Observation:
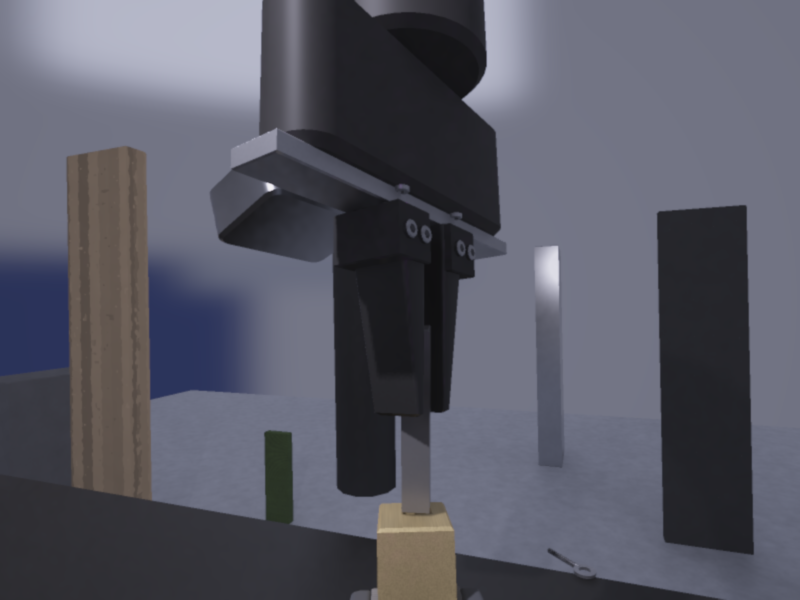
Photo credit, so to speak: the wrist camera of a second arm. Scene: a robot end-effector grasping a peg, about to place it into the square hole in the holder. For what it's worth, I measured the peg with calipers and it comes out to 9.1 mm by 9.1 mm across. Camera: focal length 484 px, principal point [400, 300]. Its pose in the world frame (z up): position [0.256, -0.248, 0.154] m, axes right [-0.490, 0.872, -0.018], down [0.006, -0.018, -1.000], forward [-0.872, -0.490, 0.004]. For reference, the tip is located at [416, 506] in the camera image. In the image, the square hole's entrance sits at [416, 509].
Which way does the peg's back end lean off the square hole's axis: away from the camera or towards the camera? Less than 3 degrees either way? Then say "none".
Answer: Towards

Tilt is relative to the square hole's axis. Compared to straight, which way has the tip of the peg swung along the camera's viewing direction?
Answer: Away from the camera

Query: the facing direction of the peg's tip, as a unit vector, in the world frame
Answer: [-0.09, -0.07, -0.99]

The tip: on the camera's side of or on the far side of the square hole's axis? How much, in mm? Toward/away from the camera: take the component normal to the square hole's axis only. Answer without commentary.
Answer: Camera's side, 3 mm
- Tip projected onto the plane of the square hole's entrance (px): [416, 512]

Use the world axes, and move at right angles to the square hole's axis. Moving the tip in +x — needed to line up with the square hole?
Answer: No

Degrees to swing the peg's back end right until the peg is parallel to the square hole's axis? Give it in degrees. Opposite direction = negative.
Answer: -1

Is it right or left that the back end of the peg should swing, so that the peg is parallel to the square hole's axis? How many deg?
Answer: Left, 1 degree
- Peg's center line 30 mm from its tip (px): [416, 420]

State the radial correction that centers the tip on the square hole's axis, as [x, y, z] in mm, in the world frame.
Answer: [-3.0, -1.7, -0.5]

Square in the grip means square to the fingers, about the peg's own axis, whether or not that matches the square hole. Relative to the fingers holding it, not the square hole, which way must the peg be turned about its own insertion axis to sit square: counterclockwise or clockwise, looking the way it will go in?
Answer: Clockwise

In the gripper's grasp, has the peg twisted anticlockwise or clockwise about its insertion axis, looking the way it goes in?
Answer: Anticlockwise

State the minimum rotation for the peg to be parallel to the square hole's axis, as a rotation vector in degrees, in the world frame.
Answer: [8, -12, 0]
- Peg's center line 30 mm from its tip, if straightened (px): [414, 415]
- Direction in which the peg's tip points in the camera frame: [0.01, 0.99, 0.11]

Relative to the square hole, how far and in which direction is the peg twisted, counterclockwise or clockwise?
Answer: It's twisted 7° clockwise.
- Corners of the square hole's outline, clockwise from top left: [402, 506], [428, 505], [430, 513], [402, 514]
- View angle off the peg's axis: 61 degrees
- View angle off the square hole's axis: 75 degrees
